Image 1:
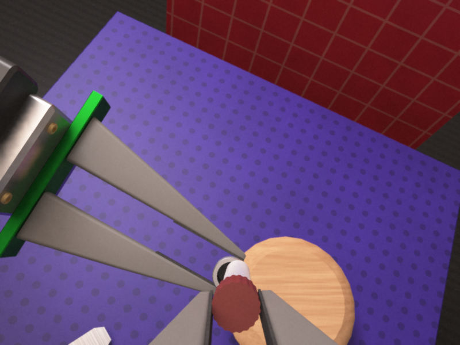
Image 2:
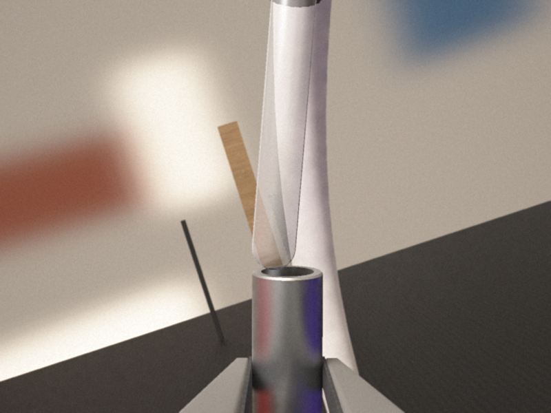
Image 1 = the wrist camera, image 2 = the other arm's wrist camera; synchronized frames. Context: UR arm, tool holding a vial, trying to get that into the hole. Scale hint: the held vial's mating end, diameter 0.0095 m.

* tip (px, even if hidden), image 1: (237, 270)
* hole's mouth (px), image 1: (230, 276)
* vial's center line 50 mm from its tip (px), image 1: (236, 291)
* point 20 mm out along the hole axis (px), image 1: (231, 279)
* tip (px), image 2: (272, 269)
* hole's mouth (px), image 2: (287, 271)
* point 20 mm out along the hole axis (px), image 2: (287, 177)
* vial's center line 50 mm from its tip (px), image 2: (290, 35)
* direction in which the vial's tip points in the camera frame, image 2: [-0.08, 1.00, 0.05]
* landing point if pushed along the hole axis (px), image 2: (272, 269)
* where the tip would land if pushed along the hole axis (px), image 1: (237, 270)
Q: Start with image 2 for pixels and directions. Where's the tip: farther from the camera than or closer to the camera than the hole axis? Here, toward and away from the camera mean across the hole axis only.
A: farther
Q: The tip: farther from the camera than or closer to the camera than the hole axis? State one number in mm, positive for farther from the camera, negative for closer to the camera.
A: +1.6
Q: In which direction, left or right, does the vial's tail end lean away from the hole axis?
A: right
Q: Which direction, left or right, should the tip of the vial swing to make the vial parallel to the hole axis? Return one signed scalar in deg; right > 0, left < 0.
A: +5
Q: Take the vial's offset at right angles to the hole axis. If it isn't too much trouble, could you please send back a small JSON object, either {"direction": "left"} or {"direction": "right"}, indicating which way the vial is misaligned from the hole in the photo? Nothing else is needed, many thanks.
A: {"direction": "left"}
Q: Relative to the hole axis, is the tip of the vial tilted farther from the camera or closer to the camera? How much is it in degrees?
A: 0 degrees
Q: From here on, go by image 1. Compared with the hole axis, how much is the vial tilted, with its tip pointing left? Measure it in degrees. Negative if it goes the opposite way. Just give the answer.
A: -2
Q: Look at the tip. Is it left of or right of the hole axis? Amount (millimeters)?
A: right, 3.0 mm
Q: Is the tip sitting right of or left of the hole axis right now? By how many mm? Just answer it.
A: right, 3.0 mm
